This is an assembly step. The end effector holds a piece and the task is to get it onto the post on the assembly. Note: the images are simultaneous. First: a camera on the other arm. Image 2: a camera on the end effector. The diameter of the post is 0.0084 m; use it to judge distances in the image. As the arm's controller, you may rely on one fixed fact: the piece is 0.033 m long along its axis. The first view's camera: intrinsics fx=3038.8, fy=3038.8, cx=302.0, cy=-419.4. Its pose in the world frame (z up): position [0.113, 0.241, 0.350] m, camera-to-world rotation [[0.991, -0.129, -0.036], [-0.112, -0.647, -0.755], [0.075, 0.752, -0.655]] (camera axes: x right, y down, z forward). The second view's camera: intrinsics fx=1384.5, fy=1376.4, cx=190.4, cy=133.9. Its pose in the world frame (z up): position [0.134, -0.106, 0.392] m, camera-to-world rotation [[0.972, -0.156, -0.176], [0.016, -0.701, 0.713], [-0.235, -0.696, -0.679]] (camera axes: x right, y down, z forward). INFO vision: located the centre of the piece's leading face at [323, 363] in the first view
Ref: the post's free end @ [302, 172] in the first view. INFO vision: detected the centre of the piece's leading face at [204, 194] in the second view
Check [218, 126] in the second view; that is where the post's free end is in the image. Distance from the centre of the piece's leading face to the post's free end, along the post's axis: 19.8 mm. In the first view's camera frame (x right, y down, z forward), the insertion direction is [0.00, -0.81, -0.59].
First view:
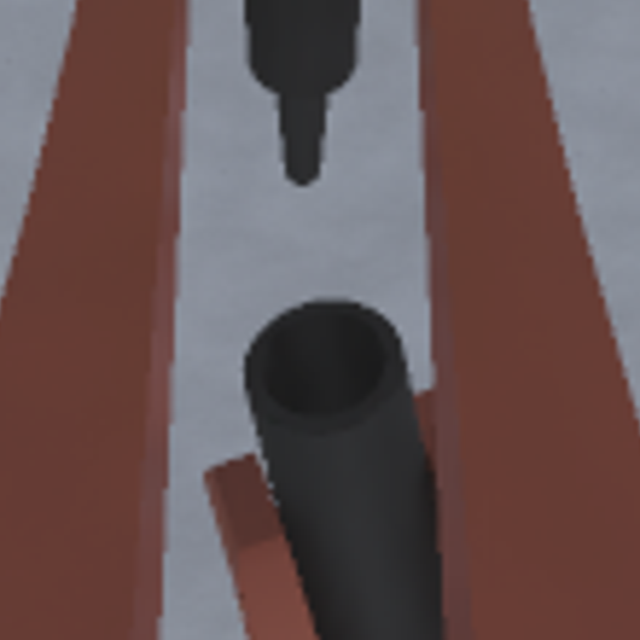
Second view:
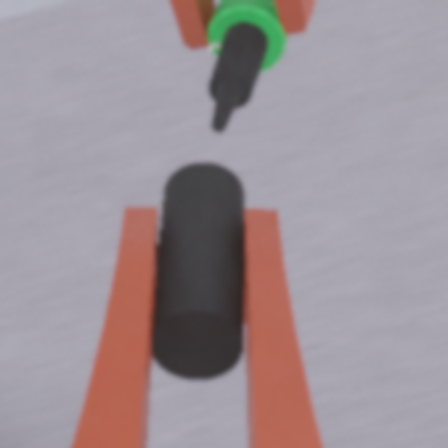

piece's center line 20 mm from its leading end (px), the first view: [359, 520]
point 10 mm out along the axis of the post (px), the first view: [302, 268]
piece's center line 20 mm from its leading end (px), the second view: [199, 280]
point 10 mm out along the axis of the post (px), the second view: [207, 161]
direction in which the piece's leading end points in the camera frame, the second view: [0.04, -0.56, 0.83]
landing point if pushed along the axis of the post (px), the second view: [226, 122]
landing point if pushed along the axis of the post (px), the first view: [324, 177]

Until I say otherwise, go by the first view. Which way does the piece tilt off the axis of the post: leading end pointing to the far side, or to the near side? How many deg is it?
2.6 degrees to the near side

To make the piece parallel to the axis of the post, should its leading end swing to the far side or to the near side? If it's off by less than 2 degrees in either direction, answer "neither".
far side

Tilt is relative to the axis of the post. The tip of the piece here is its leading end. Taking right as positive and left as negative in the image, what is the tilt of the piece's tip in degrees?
-8.4°

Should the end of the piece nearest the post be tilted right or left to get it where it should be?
right
